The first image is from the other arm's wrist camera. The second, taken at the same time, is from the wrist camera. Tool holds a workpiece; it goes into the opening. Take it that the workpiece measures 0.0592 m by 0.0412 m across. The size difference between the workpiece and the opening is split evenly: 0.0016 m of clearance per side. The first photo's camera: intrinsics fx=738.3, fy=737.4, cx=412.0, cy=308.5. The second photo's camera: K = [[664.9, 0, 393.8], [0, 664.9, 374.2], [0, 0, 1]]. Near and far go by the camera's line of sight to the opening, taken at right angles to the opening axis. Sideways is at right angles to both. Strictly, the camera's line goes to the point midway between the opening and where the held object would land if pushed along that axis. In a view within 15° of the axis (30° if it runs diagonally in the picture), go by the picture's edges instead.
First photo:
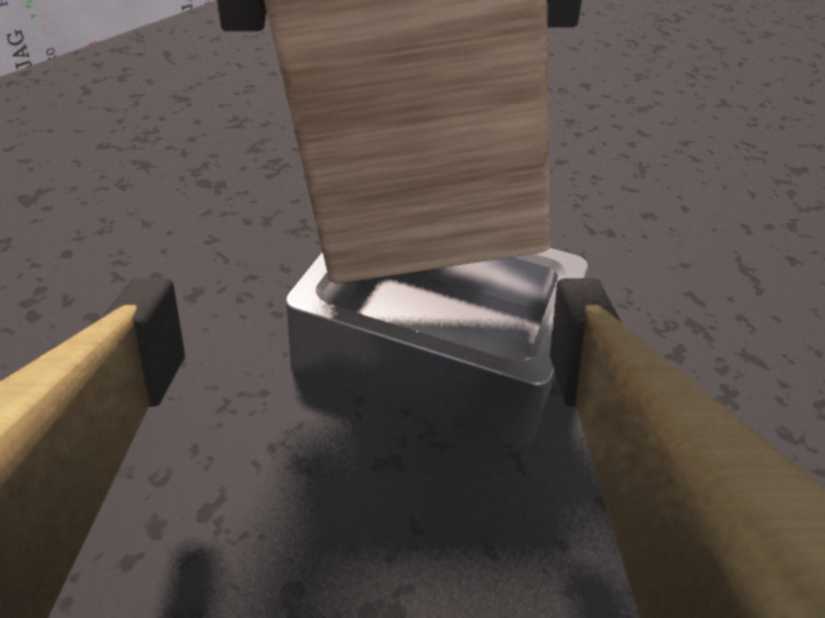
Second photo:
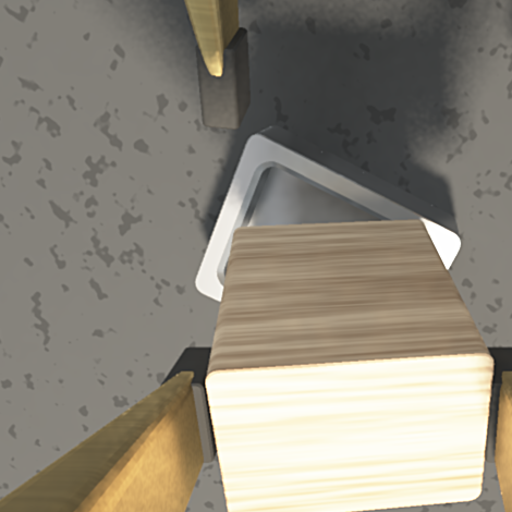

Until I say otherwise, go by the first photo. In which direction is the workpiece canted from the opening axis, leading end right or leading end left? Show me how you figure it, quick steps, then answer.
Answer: Leading end at [431, 229]
50 mm back along its center line: [410, 53]
If it were straight, that would be at [448, 59]
The difference has a component of 39.5 px left
At about 4.14 px/mm, that's 39.5 / 4.14 = 9.5 mm
Its rear end leans asin(9.5 / 50) = 11° that way, so its leading end points right
Final answer: right
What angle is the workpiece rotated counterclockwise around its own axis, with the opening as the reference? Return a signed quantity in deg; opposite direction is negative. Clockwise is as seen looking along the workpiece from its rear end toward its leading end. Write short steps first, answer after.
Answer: Across its leading end, its midline runs from [330, 245] to [533, 214]
Matched to the opening, that would run from [340, 221] to [532, 239]
So it's rolled about 26° counterclockwise
Final answer: 26
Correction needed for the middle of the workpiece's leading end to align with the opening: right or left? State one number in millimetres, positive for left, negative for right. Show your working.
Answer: Leading end at [431, 229], opening at [444, 279]
Gap along the axis ≈ 17.6 mm
Pushed straight in, it lands at [427, 277]
Its miss has a component of 17.3 px left
Scale that way ≈ 3.34 px/mm
Offset = 17.3 / 3.34 = 5.2 mm
Final answer: -5.2
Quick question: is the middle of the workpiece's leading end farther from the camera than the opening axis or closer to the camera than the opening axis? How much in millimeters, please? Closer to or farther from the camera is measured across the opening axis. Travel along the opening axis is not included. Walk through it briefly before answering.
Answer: The first photo: leading end at [431, 229], opening at [444, 279]
The second photo: leading end at [333, 284], opening at [324, 264]
Let g be the gap along the axis, d the offset away from the first photo's camera, and s the offset to the right in the first photo
s ≈ -5.2 mm
In the first photo it looks 13.7 mm out along the axis: 0.77 g + 0.64 d + 0.01 s = 13.7
In the second photo it looks 4.5 mm out along the axis: 0.32 g + 0.92 d + 0.25 s = 4.5
Solving: g = 17.8 mm, d = 0.1 mm
Final answer: farther, 0.1 mm
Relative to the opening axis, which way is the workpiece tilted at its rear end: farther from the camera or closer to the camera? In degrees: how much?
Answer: farther, 5°
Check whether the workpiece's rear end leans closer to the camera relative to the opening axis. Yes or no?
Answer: no
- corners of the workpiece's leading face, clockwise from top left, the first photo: [330, 211], [518, 182], [550, 251], [330, 284]
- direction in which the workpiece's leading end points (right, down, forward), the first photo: [0.12, 0.80, 0.59]
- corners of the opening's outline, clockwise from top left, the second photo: [264, 162], [434, 248], [378, 354], [218, 280]
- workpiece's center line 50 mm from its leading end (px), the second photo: [344, 364]
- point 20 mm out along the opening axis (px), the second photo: [316, 282]
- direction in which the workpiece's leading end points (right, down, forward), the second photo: [-0.14, -0.53, 0.83]
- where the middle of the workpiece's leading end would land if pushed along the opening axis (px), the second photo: [339, 267]
